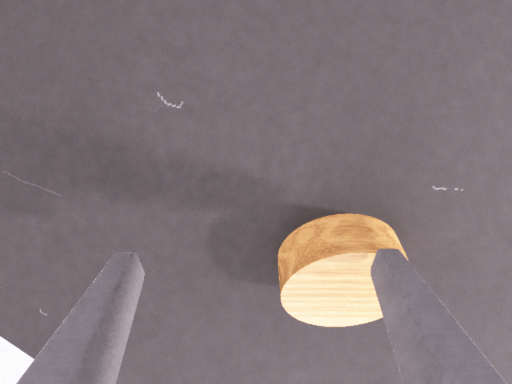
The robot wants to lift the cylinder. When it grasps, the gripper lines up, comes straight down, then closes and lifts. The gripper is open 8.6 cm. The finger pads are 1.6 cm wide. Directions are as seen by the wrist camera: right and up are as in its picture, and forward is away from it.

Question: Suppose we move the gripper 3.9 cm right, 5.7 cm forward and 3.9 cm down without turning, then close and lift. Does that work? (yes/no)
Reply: no

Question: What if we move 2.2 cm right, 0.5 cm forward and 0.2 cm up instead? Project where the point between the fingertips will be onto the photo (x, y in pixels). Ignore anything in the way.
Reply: [314, 252]

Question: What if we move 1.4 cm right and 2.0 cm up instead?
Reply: [294, 207]

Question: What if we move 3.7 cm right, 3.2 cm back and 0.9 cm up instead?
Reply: [396, 254]
